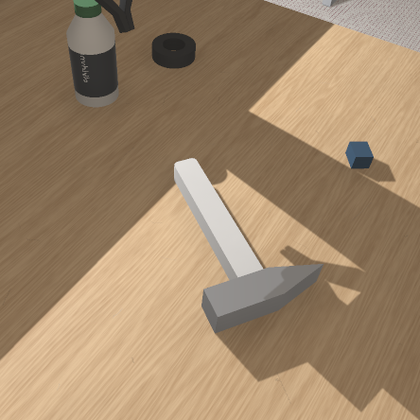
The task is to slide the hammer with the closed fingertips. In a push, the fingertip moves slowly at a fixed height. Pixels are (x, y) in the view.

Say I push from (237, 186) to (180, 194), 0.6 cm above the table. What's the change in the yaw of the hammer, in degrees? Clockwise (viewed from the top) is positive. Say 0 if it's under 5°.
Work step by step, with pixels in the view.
In the view, it goes mostly left.
The center of mass is at (251, 287). Projected to the push's height, it's at (250, 292).
The push's line passes above the center of mass.
Pushing left, above the center of mass, turns it counterclockwise.
Answer: -17
